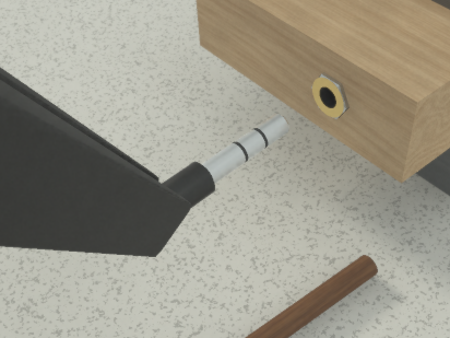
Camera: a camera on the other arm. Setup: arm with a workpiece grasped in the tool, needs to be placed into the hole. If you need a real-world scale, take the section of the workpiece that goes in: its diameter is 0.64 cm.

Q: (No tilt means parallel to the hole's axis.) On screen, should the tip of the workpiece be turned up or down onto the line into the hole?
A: down
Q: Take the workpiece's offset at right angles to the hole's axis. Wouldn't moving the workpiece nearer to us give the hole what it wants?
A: Yes
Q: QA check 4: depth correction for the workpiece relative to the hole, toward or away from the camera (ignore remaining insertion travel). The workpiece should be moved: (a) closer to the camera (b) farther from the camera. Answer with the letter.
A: a
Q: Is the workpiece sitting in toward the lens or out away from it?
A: out
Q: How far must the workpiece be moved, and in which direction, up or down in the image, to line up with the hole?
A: 0.9 mm down
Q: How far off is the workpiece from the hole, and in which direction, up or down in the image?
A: 0.9 mm up
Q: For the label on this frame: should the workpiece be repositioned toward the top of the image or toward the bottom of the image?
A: Bottom
